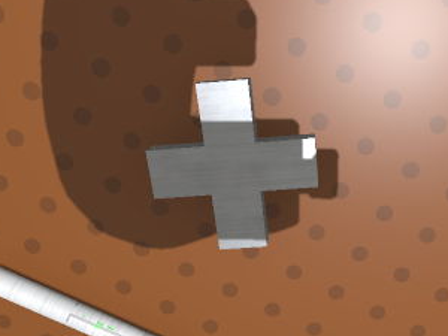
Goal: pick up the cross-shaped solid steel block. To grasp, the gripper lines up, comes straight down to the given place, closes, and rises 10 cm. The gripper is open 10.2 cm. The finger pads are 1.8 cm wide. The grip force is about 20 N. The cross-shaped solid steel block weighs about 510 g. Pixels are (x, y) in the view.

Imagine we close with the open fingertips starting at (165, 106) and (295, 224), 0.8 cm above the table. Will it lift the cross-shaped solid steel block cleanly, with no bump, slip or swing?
Yes
